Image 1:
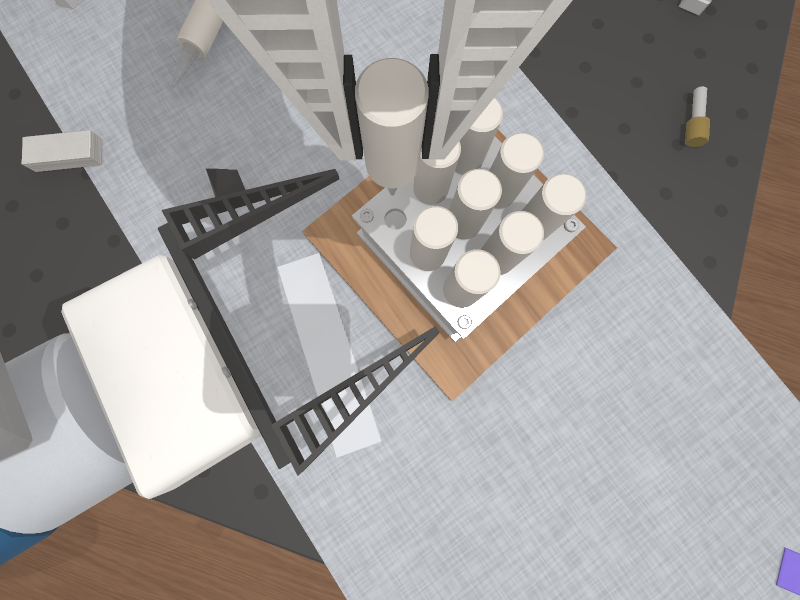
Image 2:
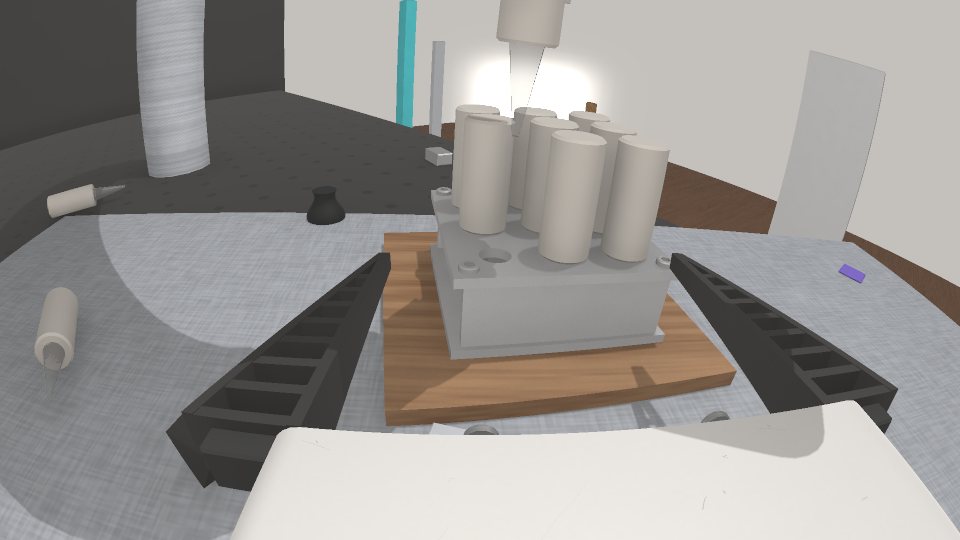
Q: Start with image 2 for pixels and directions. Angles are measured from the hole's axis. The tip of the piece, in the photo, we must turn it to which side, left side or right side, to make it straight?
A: right
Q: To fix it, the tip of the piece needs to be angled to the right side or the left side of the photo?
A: It needs to be angled to the right side.
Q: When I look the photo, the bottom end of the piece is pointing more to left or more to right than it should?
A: left
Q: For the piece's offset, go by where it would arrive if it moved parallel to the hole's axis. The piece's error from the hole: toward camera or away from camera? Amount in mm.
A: Toward camera, 2.9 mm.
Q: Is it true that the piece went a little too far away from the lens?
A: No
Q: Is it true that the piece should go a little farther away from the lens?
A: Yes
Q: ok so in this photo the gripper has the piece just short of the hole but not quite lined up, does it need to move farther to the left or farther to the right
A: farther to the left
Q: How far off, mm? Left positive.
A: -2.9 mm
